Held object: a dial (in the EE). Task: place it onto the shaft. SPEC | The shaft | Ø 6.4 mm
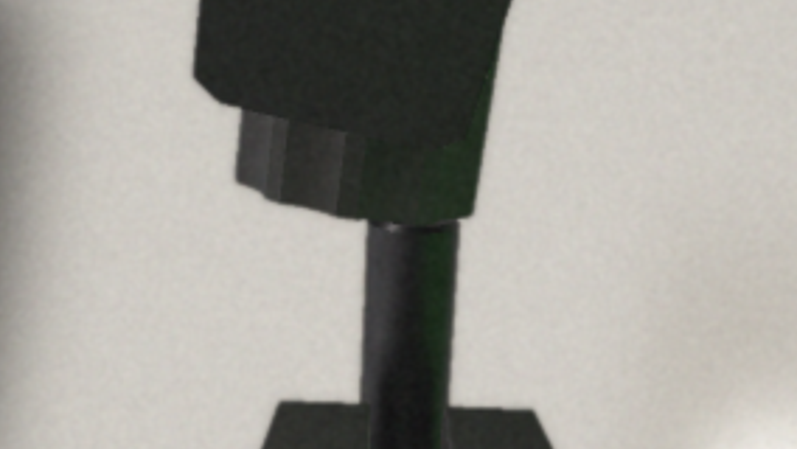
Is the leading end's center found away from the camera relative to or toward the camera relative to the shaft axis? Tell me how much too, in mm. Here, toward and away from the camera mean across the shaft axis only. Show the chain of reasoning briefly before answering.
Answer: Leading end at (356, 190), shaft at (414, 215)
Gap along the axis ≈ 1.7 mm
Pushed straight on, it lands at (355, 215)
Its miss has a component of 2.5 px toward the camera
Scale that way ≈ 3.61 px/mm
Offset = 2.5 / 3.61 = 0.7 mm
Final answer: Toward, 0.7 mm

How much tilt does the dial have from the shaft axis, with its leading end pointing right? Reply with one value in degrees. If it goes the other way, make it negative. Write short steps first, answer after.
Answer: Leading end at (356, 190)
10 mm back along its center line: (376, 39)
If it were straight, that would be at (362, 37)
The difference has a component of 14.4 px right
At about 15.59 px/mm, that's 14.4 / 15.59 = 0.9 mm
Its back end leans asin(0.9 / 10) = 5° that way, so its leading end points left
Final answer: -5

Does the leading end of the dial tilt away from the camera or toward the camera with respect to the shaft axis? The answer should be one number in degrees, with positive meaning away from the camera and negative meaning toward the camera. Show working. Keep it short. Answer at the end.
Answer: If it were straight, the dial would be seen about 77° from end-on
It's seen about 77° from end-on
Its back end leans 77 - 77 = 0°
Final answer: 0
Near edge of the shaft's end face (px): (414, 227)
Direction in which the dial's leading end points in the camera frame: [-0.15, 0.93, 0.34]
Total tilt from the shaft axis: 5°
